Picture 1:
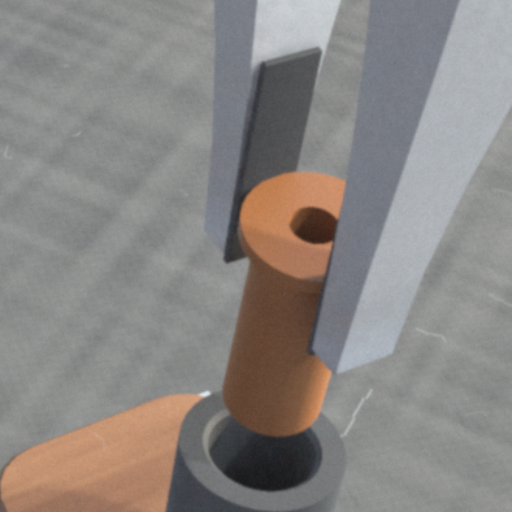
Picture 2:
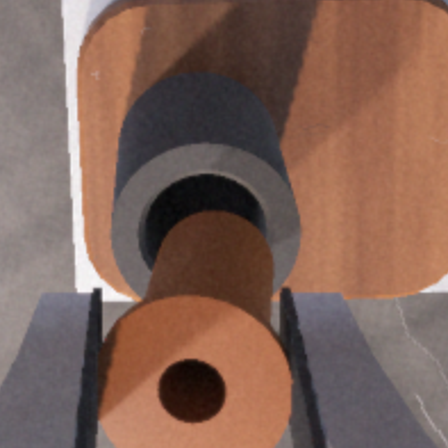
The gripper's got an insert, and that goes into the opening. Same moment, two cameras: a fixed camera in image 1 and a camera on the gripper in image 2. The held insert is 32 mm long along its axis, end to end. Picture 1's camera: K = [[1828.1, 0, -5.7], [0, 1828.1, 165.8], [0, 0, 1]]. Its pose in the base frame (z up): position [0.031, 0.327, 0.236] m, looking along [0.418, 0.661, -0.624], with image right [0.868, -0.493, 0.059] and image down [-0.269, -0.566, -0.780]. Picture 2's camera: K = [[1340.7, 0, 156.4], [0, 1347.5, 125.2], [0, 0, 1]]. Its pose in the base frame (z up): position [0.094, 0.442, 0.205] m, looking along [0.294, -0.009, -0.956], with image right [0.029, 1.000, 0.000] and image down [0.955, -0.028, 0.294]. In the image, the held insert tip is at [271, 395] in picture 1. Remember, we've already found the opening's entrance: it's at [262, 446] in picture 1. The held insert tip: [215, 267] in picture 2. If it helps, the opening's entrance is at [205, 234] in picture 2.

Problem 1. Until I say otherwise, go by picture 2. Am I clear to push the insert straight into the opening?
No. Tilt the insert's rear end 6° to the right and 5° further from the camera, pivoting on its tip. Shift the insert 1 mm to the left. Then push it straight in.
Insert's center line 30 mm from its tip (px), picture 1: [311, 238]
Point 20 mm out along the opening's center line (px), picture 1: [286, 335]
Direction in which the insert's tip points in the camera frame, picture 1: [-0.04, 0.70, 0.72]
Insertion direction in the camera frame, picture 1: [-0.06, 0.78, 0.62]
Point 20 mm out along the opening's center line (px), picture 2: [212, 309]
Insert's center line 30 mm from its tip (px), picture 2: [193, 380]
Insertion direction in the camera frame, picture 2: [0.00, -0.29, 0.96]
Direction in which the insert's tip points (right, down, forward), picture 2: [0.10, -0.22, 0.97]
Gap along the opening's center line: 9 mm
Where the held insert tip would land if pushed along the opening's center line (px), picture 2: [212, 237]
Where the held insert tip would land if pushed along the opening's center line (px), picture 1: [261, 441]
